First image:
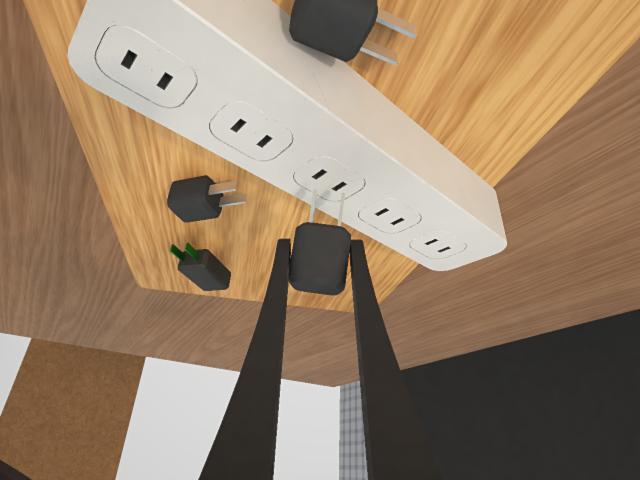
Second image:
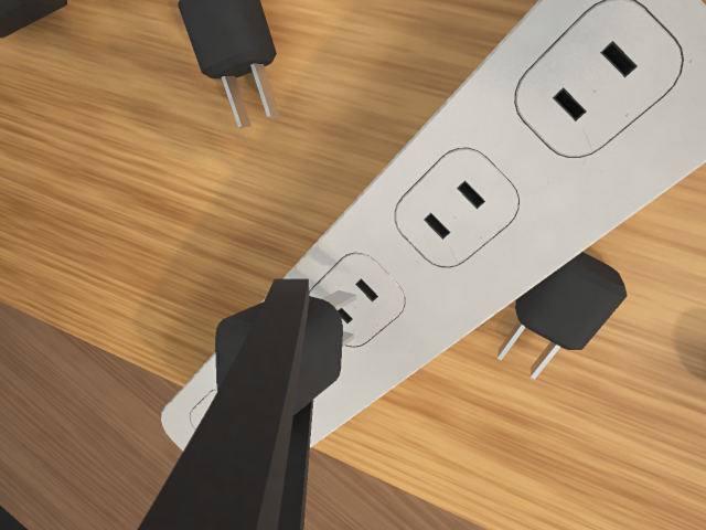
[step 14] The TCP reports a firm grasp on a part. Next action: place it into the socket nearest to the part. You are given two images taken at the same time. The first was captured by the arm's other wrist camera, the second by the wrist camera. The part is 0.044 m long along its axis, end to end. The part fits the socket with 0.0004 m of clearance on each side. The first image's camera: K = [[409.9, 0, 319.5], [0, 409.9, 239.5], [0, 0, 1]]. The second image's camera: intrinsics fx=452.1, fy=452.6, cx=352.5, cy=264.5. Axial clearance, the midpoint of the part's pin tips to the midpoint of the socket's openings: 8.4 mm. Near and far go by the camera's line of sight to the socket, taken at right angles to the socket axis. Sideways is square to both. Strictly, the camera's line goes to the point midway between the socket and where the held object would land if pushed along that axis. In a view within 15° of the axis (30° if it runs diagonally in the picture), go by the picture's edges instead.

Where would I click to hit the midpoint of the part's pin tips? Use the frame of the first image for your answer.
(329, 194)
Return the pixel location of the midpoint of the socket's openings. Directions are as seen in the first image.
(329, 180)
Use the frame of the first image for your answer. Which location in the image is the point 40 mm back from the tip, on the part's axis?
(317, 278)
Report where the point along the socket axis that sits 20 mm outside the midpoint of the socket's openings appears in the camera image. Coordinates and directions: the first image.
(328, 216)
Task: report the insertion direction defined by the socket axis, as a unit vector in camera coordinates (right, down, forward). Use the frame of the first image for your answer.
[0.04, -0.86, 0.50]
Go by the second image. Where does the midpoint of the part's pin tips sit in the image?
(347, 314)
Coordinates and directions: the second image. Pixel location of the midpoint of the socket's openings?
(354, 302)
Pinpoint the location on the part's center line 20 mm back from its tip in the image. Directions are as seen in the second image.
(308, 337)
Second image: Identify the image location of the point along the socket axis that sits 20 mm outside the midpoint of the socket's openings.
(329, 331)
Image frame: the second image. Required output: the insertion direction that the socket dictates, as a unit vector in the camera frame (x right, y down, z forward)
[0.34, -0.34, 0.88]
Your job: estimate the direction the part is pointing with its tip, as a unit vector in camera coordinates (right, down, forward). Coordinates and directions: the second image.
[0.50, -0.22, 0.84]
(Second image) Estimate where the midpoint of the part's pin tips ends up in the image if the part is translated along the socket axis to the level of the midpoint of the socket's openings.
(356, 302)
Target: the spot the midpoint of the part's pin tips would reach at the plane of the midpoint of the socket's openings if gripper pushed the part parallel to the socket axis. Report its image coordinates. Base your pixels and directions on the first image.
(329, 179)
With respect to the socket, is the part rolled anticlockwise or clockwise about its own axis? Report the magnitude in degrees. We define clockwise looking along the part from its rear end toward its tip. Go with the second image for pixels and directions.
anticlockwise, 41°
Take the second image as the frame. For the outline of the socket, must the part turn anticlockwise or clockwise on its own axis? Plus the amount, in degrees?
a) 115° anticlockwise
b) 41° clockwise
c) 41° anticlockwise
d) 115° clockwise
b
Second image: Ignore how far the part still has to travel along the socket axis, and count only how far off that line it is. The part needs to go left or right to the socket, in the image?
Left
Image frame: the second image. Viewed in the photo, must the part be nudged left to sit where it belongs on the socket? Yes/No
Yes
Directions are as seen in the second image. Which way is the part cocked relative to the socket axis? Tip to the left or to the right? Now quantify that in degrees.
right, 12°
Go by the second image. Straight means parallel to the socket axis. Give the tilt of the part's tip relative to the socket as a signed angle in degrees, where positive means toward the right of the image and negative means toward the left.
+12°
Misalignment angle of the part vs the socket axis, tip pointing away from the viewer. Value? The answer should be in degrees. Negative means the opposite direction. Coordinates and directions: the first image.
-10
